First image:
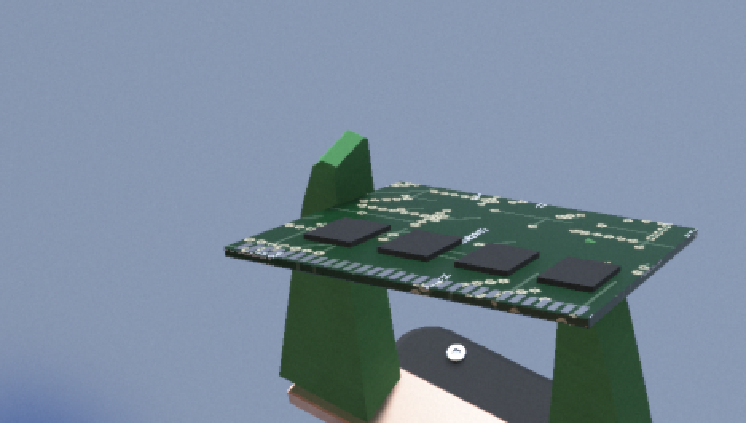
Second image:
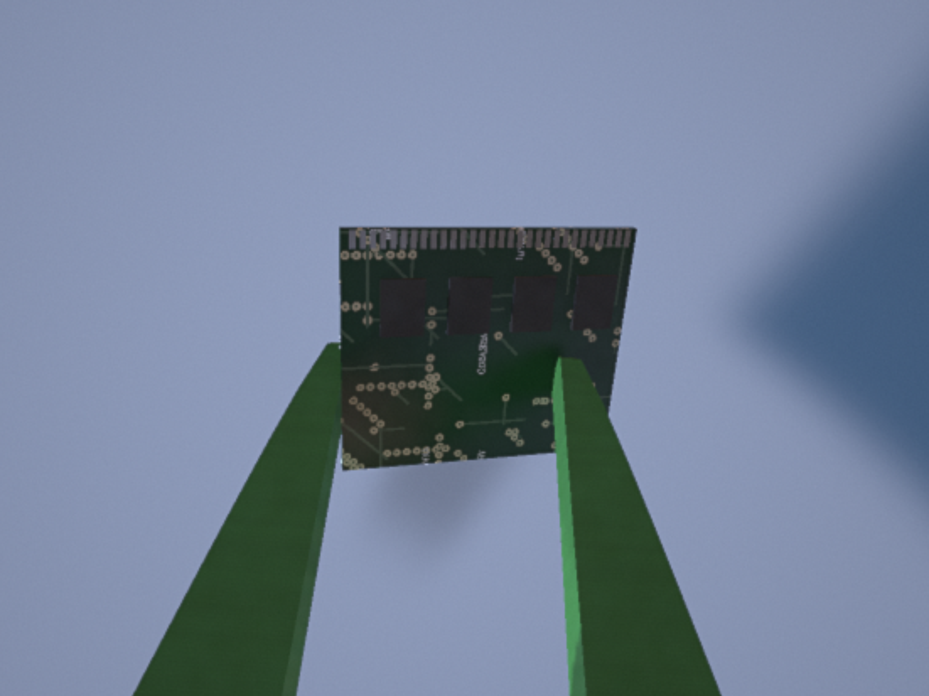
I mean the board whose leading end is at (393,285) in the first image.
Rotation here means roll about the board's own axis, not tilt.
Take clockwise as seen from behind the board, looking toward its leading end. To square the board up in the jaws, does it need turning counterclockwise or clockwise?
counterclockwise
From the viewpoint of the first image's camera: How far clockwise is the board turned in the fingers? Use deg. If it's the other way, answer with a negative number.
-15
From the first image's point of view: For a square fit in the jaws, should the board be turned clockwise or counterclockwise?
clockwise
